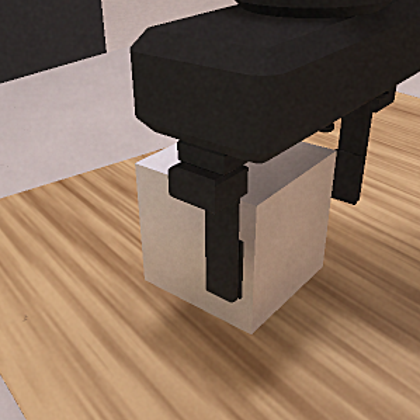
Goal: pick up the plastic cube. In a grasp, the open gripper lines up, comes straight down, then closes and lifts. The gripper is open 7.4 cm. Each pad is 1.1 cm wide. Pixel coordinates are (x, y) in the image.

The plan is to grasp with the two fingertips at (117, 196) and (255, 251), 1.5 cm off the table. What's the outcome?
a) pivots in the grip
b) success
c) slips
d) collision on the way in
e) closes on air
d
